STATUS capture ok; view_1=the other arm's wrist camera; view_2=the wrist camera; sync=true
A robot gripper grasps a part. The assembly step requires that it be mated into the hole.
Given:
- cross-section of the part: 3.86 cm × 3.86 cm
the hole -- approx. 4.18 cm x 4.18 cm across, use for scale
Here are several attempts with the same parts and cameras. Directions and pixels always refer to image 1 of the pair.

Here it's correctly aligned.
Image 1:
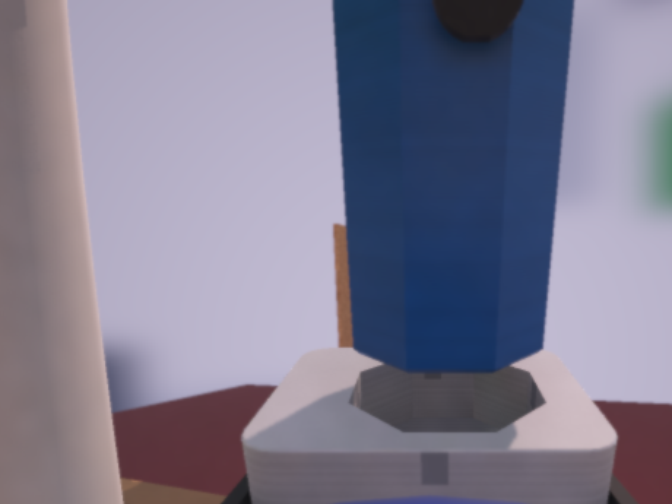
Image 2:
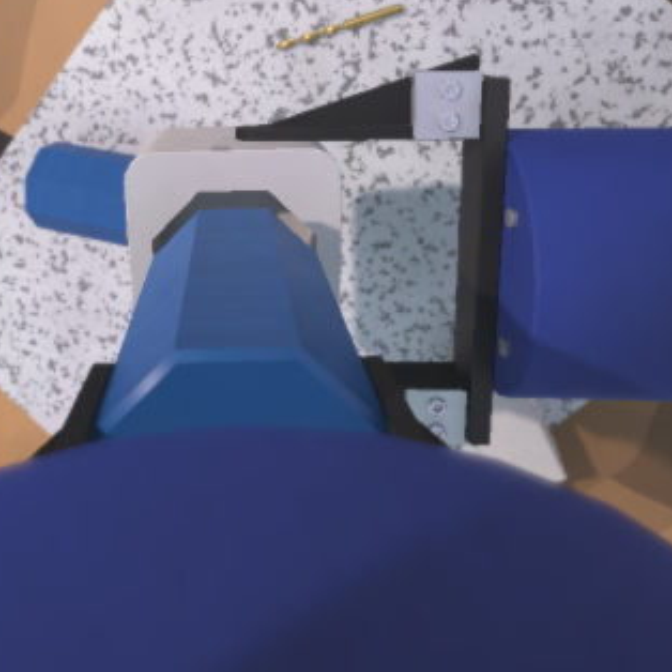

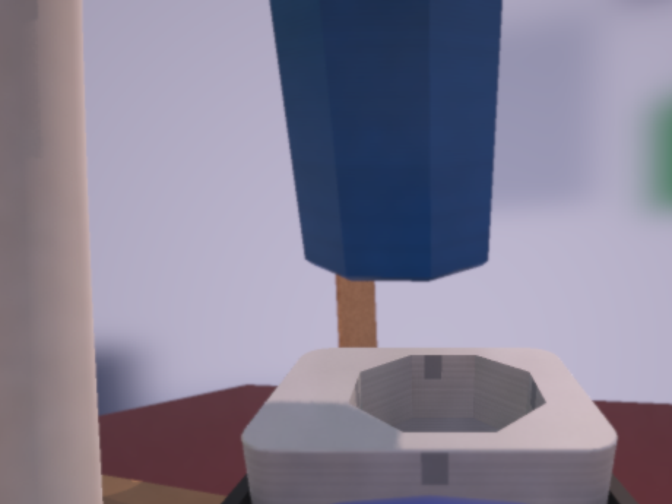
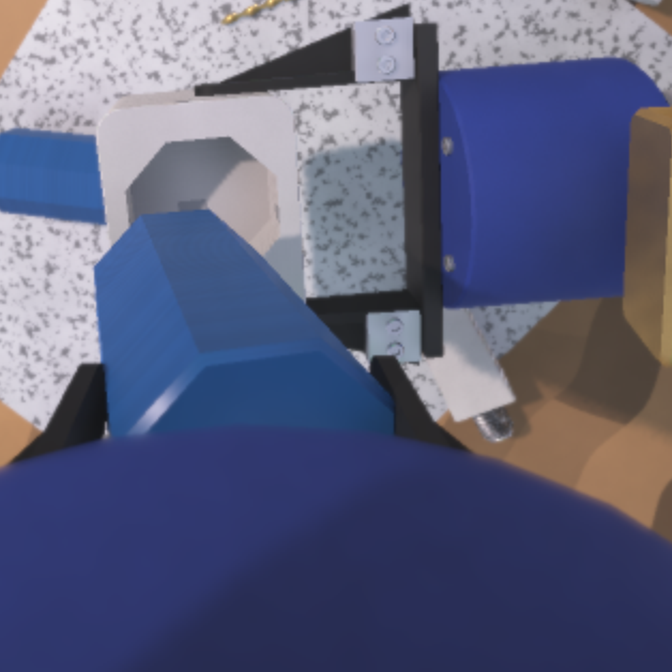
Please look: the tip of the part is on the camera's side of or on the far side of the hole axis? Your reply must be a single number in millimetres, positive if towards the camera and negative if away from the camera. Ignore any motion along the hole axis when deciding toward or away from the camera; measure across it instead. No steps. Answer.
-9.0
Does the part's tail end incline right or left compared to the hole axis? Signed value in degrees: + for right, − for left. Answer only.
-1
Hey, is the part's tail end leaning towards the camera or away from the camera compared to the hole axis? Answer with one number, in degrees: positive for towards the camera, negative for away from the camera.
8
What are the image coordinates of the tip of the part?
(400, 255)
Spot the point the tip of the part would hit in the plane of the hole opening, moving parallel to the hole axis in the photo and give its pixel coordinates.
(402, 371)
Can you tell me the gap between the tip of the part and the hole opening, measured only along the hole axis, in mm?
28.3 mm

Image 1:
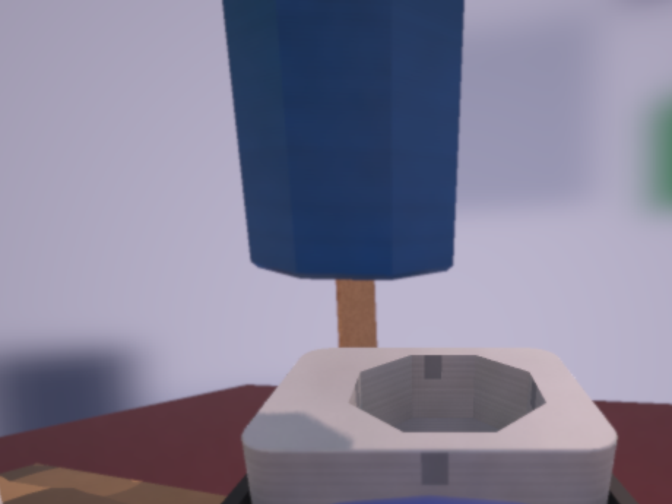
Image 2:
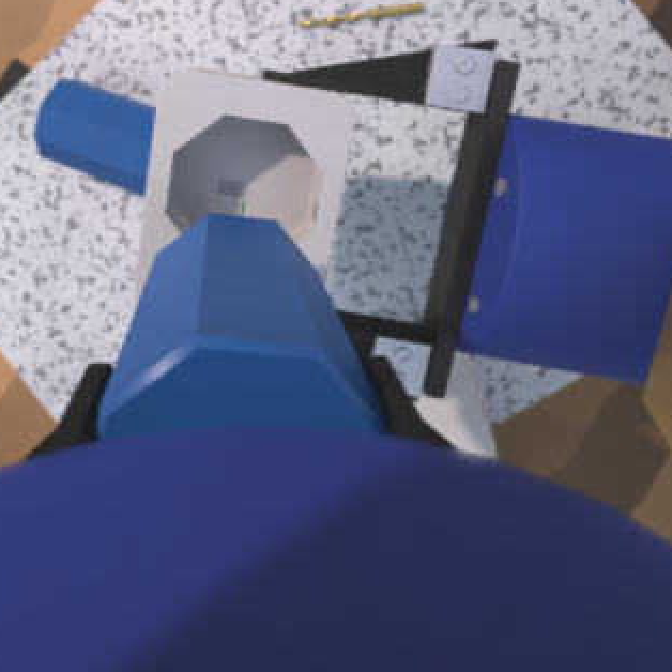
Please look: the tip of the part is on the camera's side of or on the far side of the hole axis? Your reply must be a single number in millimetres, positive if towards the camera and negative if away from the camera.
-1.5
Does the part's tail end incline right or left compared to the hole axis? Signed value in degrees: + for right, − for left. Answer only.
1
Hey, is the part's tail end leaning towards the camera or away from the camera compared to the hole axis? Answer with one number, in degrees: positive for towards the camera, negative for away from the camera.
0
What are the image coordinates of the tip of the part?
(357, 263)
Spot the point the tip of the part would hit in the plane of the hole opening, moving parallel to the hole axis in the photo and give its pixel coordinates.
(364, 385)
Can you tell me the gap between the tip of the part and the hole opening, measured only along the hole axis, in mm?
27.8 mm
